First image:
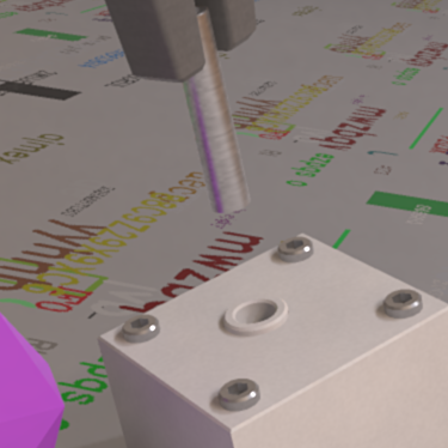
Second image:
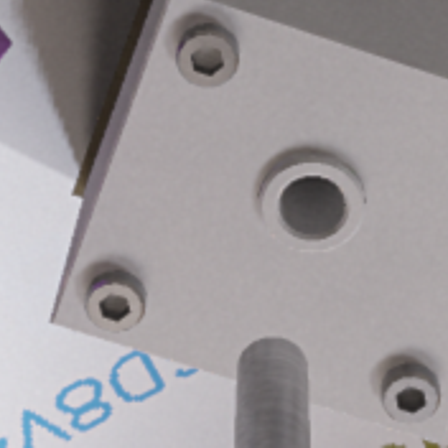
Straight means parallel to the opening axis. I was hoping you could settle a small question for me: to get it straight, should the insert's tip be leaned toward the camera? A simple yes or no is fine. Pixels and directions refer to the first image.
No

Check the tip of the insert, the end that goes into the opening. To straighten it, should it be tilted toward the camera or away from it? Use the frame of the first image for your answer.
Away from it

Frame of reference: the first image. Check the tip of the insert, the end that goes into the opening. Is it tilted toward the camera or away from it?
Toward the camera

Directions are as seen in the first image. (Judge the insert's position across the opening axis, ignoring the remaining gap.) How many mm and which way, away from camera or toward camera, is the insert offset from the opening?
4.2 mm toward the camera.

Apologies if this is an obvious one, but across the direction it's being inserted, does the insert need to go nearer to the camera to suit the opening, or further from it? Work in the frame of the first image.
further
